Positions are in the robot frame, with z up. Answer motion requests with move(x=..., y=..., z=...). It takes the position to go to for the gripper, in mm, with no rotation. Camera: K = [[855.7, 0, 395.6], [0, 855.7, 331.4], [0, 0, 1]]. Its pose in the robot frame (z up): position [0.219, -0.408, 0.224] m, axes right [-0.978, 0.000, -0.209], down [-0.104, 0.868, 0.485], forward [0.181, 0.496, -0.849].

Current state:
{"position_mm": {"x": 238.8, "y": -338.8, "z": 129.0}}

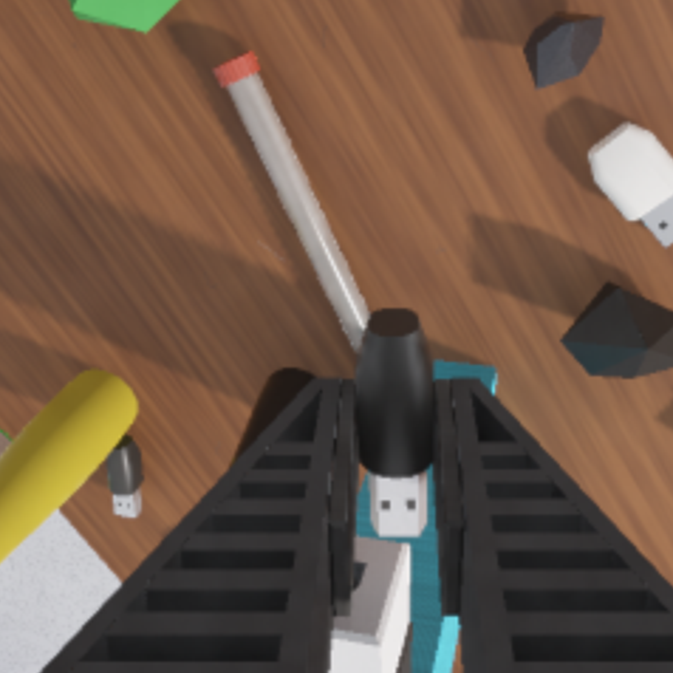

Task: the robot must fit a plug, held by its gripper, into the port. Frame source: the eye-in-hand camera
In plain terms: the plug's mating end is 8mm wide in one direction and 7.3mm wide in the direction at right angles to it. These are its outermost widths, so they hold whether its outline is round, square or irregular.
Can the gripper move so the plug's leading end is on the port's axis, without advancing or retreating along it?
move(x=247.9, y=-338.8, z=132.7)
